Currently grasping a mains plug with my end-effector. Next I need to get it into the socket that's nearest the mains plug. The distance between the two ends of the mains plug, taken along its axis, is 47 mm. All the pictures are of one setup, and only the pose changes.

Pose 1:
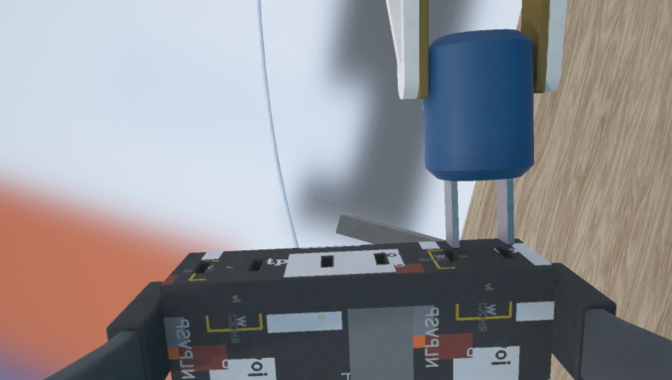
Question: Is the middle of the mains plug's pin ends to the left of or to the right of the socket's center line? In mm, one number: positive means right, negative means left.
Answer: -0.1
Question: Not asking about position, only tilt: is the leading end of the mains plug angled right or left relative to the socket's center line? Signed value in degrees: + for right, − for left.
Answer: +2
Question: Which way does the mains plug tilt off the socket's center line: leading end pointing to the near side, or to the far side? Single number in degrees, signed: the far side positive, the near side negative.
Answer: -4
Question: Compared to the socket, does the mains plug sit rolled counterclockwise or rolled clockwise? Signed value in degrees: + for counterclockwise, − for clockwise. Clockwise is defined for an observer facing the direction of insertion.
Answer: +1
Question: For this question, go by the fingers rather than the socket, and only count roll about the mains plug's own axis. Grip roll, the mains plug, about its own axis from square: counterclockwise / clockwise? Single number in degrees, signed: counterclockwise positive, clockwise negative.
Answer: 0
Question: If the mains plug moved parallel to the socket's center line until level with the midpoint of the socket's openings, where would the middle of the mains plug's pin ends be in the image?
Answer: [479, 251]
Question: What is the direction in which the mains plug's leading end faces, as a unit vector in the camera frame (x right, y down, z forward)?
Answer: [0.06, 0.99, 0.12]

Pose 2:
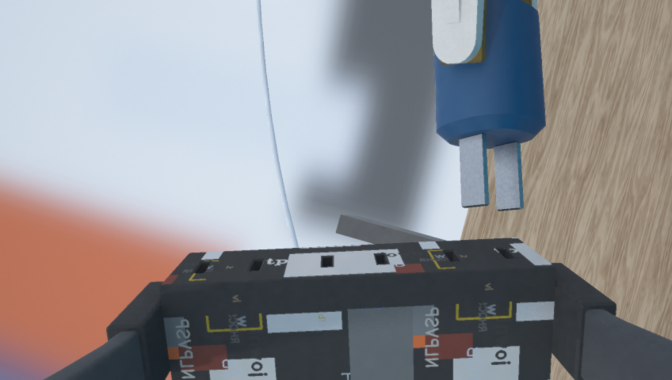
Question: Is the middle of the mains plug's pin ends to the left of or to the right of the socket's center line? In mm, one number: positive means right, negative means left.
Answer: +2.8
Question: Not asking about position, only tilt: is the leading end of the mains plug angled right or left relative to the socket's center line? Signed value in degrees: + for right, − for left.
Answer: +4
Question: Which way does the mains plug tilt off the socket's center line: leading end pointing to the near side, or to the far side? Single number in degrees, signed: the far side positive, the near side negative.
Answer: -20
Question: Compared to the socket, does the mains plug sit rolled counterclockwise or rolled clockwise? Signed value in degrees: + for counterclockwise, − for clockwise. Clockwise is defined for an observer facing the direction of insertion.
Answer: +35
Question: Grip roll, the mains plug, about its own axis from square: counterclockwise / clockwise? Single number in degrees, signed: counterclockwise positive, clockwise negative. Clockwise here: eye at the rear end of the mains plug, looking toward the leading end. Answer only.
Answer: -13
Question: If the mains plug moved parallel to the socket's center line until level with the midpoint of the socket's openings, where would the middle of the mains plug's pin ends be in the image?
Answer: [492, 254]
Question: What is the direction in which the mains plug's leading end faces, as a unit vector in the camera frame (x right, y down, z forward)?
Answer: [0.00, 0.99, -0.14]

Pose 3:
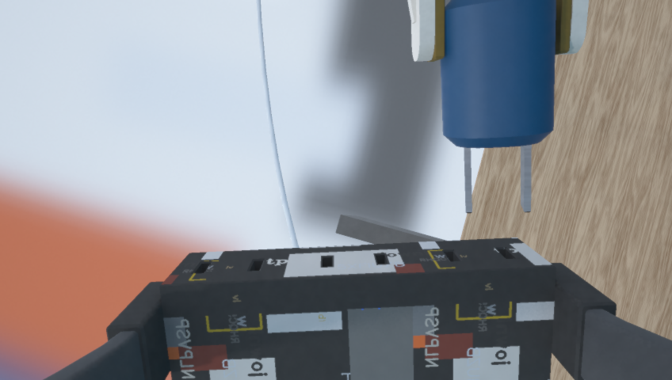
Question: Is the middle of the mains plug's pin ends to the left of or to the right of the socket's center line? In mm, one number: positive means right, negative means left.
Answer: +3.6
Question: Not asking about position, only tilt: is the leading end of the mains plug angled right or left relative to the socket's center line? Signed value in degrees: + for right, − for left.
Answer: +2
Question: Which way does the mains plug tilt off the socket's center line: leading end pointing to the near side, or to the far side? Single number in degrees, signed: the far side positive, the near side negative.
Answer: +2
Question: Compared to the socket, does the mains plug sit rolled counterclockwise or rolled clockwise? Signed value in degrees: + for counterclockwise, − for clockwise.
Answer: -15
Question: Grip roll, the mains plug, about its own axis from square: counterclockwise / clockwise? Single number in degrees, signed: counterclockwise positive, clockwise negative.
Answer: -15
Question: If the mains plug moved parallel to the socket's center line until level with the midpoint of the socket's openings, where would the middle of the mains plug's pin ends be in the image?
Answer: [495, 249]
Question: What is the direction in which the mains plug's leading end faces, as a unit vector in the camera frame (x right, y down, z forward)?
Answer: [0.09, 0.97, 0.23]

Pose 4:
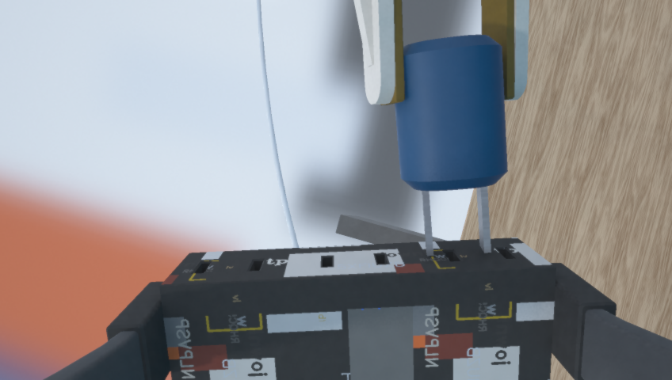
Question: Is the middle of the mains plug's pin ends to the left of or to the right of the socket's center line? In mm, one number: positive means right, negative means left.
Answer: -5.0
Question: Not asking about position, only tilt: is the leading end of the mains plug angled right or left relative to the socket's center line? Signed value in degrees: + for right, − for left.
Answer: +4
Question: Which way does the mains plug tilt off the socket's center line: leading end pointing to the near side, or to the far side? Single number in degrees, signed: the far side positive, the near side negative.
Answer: -2
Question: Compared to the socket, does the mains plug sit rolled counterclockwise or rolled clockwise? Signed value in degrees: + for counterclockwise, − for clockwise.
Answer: -9
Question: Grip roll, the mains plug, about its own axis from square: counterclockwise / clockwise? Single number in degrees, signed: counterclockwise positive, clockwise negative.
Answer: -24
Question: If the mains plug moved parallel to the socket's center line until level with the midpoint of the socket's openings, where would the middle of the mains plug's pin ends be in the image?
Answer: [457, 254]
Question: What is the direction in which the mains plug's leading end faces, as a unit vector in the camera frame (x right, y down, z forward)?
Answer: [0.10, 0.98, 0.14]

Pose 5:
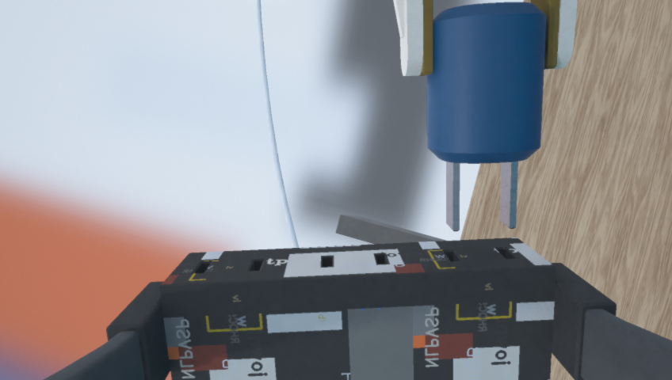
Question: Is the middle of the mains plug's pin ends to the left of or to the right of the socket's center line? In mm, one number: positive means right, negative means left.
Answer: 0.0
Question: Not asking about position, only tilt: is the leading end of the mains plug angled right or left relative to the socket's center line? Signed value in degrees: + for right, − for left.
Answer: 0
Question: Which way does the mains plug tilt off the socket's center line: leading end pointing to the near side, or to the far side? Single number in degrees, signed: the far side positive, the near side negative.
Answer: 0
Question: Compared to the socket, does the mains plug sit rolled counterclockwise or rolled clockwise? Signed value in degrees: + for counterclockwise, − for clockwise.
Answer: 0
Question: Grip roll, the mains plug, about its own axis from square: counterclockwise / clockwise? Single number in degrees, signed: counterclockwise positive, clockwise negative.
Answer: 0
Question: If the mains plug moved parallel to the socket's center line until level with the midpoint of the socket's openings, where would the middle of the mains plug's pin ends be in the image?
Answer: [479, 254]
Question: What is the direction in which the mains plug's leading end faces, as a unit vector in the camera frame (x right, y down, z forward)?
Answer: [0.05, 0.98, 0.20]

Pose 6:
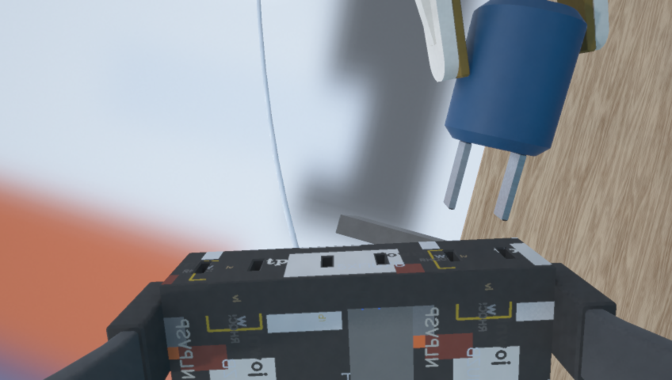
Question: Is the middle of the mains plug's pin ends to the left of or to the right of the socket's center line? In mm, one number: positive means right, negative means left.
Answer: -1.3
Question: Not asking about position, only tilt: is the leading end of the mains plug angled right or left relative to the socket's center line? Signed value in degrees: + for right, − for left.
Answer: -14
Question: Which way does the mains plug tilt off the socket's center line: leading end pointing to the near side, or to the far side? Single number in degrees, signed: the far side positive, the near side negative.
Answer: -5
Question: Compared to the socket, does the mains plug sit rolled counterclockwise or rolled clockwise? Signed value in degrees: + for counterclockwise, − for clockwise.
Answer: -3
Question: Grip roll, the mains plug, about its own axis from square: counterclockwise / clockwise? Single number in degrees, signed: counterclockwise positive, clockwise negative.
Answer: -10
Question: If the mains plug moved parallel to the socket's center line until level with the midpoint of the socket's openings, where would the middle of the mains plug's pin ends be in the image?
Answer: [473, 247]
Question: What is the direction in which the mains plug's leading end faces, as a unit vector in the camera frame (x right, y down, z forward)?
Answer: [-0.21, 0.96, 0.19]

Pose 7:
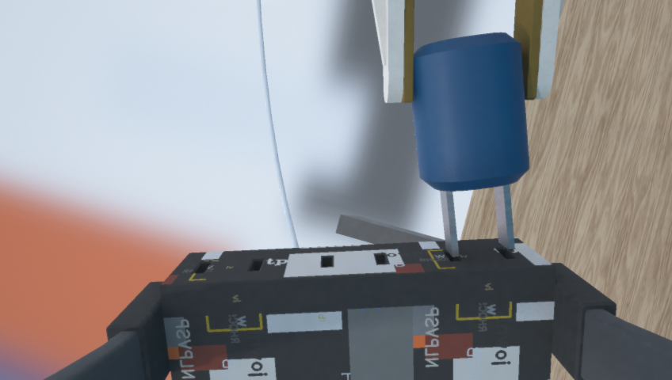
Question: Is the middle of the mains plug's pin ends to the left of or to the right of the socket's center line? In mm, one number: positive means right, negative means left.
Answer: 0.0
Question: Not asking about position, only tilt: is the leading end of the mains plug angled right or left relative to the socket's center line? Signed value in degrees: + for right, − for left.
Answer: +6
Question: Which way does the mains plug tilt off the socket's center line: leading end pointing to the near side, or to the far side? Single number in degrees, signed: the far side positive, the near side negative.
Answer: -1
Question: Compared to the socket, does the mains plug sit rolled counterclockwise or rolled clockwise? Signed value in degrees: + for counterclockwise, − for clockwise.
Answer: 0
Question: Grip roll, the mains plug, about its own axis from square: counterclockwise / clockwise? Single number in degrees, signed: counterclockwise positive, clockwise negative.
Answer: 0
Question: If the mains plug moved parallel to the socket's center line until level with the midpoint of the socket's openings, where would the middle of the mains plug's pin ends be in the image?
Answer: [479, 254]
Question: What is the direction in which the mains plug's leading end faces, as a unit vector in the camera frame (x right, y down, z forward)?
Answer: [0.14, 0.98, 0.15]

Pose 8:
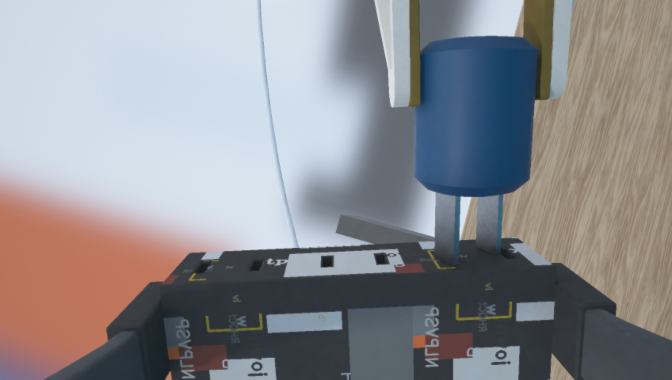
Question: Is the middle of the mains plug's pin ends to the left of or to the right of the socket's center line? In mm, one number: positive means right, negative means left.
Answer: -2.6
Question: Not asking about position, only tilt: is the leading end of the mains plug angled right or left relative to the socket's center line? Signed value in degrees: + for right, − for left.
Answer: -1
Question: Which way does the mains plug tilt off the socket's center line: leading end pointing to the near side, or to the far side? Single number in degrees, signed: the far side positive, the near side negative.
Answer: 0
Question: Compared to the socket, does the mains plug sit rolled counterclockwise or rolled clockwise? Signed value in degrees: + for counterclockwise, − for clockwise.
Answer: +28
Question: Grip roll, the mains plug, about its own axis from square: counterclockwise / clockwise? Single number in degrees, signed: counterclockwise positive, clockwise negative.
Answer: +28
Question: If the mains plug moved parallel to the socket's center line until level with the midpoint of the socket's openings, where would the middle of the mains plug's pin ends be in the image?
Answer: [467, 258]
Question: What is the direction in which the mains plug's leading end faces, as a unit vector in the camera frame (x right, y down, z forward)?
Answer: [0.02, 0.98, 0.20]
